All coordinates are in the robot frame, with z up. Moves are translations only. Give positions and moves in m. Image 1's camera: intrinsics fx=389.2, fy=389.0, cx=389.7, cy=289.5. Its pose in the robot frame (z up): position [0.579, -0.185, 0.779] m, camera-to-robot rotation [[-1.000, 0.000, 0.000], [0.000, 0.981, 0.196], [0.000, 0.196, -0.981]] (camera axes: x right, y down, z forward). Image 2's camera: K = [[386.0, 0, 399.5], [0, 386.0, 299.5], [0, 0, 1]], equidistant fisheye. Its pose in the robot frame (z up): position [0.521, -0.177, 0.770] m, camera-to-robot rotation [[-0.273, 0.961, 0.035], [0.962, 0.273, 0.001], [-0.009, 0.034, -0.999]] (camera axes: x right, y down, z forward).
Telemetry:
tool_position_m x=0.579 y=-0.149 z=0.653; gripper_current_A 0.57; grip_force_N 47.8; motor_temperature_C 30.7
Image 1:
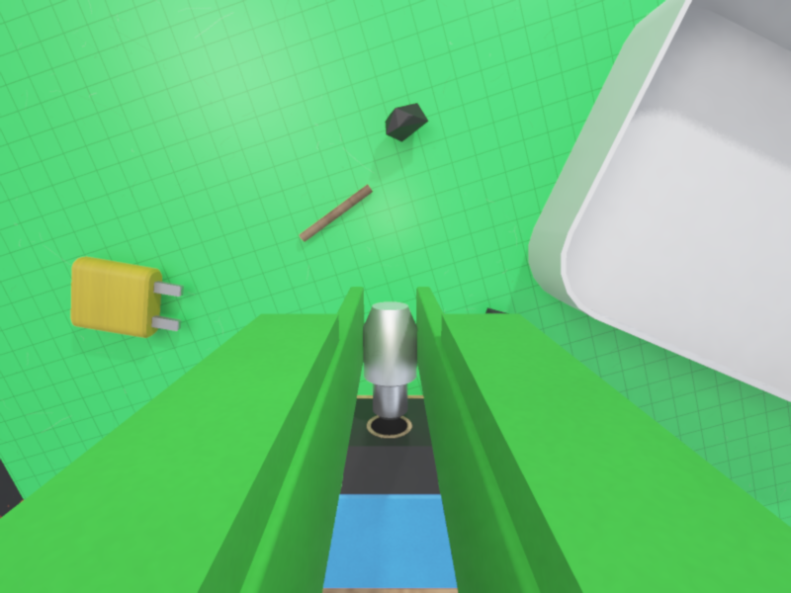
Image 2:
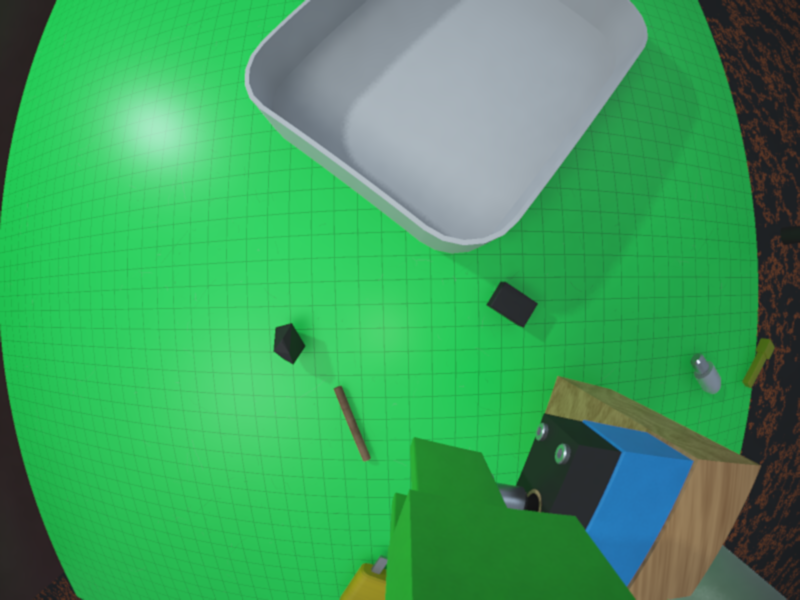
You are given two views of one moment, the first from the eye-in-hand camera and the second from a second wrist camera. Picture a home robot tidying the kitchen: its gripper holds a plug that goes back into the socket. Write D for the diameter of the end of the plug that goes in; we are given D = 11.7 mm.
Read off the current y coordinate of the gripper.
-0.149
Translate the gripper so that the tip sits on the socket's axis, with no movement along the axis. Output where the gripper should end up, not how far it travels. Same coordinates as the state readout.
x=0.579 y=-0.149 z=0.656
